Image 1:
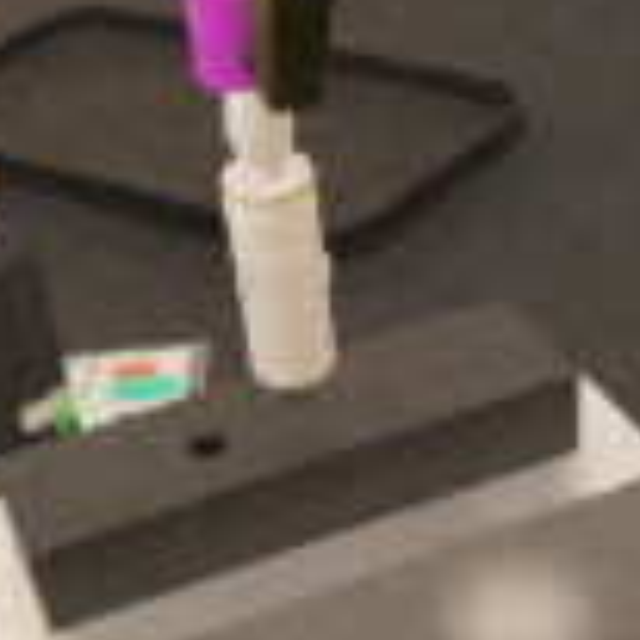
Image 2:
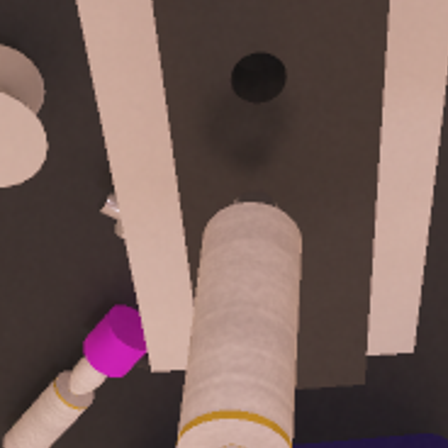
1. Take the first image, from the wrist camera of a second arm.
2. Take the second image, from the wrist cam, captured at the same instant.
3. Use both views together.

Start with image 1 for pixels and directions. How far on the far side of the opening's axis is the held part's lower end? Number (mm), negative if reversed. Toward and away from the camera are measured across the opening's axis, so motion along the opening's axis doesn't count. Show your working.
Image 1: leading end at [298, 393], opening at [208, 446]
Image 2: leading end at [255, 208], opening at [258, 78]
Let g be the gap along the axis, d the offset away from image 1's camera, and s the offset to the right in image 1
s ≈ 14.7 mm
In image 1 it looks 5.3 mm out along the axis: 0.81 g + 0.59 d - 0.02 s = 5.3
In image 2 it looks -1.7 mm across the axis (right is positive): 0.96 d - 0.28 s = -1.7
Solving: g = 5.1 mm, d = 2.5 mm
So: 2.5
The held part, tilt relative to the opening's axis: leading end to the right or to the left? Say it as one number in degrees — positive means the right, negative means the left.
1
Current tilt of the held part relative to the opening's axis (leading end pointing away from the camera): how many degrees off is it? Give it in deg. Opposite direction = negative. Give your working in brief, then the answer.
If it were straight, the held part would be seen about 55° from end-on
It's seen about 49° from end-on
Its rear end leans 55 - 49 = 6° nearer to the camera, so its leading end points further from the camera
So: 6
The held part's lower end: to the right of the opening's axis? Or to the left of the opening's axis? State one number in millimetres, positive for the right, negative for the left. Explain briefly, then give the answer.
Leading end at [298, 393], opening at [208, 446]
Gap along the axis ≈ 5.2 mm
Pushed straight in, it lands at [302, 421]
Its miss has a component of 97.0 px to the right
Scale that way ≈ 6.61 px/mm
Offset = 97.0 / 6.61 = 14.7 mm
So: 14.7
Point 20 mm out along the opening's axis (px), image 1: [188, 336]
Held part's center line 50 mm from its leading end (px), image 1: [258, 112]
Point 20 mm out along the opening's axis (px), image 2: [267, 192]
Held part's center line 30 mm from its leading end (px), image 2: [239, 385]
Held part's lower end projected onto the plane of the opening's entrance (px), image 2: [253, 181]
